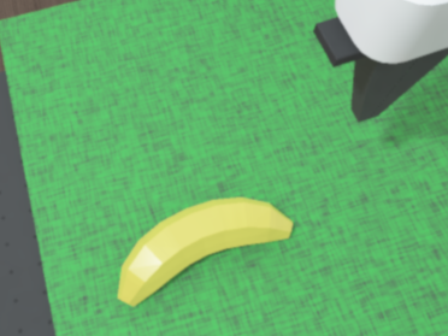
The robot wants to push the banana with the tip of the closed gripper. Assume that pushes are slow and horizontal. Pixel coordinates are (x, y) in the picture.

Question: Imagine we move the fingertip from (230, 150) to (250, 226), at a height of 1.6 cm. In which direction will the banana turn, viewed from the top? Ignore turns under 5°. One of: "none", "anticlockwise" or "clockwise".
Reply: clockwise
